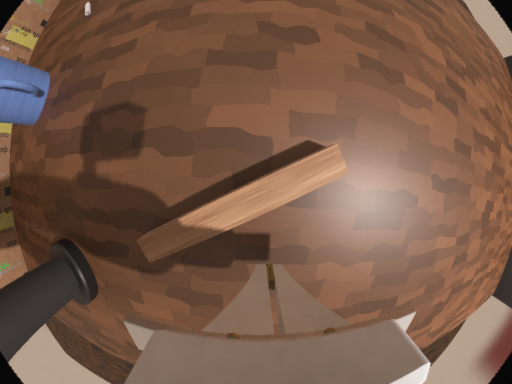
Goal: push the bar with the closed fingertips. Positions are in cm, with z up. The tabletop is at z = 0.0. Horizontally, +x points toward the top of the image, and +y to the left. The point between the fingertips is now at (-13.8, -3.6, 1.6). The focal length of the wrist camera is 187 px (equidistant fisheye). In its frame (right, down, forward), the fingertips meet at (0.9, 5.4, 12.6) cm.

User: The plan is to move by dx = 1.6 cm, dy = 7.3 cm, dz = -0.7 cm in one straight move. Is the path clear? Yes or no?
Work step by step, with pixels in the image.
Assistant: Path of the gripper's tip: (268, 268) to (173, 240)
Height above the table: 1.6 cm to 0.9 cm
After 5.2 cm, a finger hits the bar at (182, 249).
Answer: No
